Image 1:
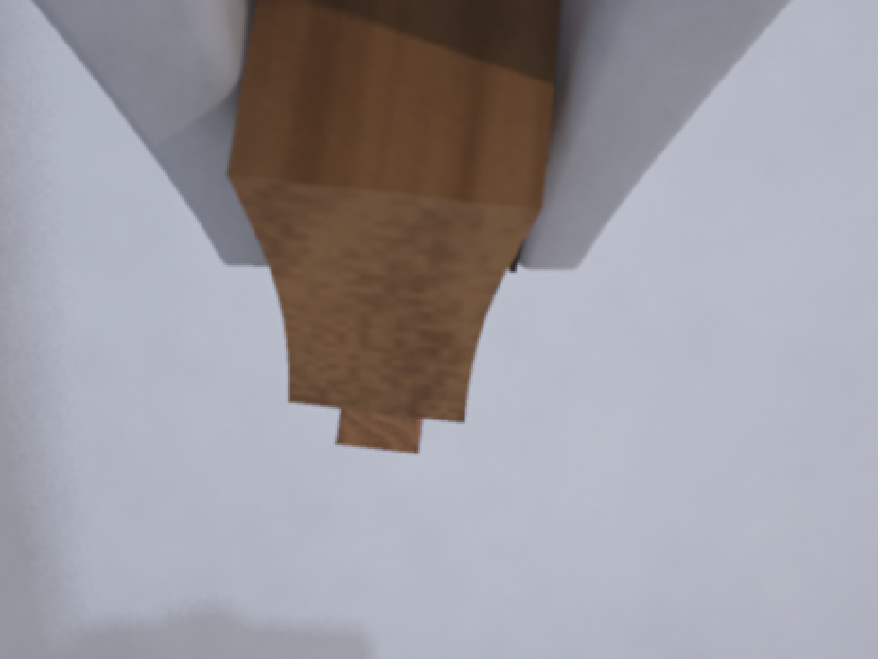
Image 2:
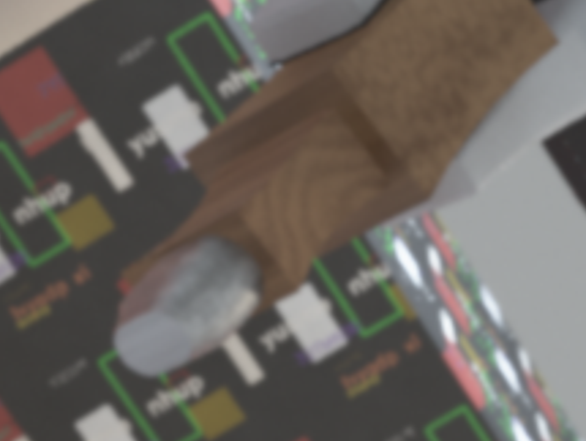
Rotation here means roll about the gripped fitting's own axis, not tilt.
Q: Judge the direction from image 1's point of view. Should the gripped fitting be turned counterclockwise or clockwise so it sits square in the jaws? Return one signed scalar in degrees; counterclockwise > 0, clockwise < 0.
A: 5
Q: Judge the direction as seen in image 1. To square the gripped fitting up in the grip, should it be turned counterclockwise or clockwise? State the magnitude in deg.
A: 5° counterclockwise
